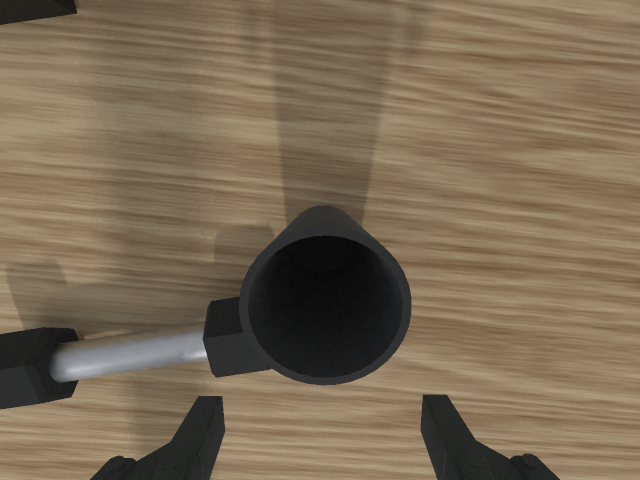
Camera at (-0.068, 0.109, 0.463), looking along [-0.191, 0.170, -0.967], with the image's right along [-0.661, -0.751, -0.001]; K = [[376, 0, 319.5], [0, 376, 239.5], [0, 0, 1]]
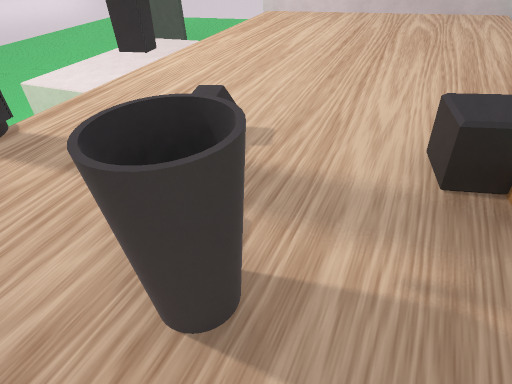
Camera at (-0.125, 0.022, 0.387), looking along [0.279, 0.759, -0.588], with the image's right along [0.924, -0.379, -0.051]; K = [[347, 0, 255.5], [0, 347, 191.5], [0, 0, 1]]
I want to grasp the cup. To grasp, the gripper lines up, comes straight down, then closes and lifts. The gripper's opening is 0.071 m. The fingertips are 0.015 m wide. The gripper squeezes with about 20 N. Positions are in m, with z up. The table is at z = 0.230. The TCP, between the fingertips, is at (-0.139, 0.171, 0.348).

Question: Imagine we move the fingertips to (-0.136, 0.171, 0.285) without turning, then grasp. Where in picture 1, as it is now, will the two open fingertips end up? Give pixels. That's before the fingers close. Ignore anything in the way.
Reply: (249, 323) and (386, 322)

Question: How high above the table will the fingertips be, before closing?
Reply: 0.055 m

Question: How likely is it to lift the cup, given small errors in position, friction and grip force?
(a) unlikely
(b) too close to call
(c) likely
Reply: b
